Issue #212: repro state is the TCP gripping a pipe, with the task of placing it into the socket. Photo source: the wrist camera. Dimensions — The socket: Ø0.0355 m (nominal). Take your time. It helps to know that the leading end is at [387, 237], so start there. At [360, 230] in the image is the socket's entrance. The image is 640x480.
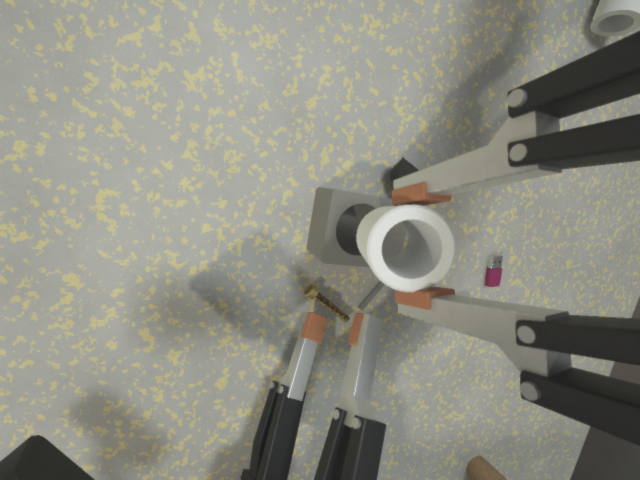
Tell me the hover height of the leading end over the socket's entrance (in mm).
37
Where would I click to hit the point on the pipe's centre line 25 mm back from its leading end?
[396, 241]
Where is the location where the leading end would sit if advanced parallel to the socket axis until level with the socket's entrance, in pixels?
[358, 226]
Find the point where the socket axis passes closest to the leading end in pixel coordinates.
[390, 241]
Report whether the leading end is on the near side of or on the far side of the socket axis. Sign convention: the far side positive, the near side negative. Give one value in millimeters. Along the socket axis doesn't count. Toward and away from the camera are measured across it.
-3
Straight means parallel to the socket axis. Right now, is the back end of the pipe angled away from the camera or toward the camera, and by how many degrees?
Toward the camera, 22 degrees
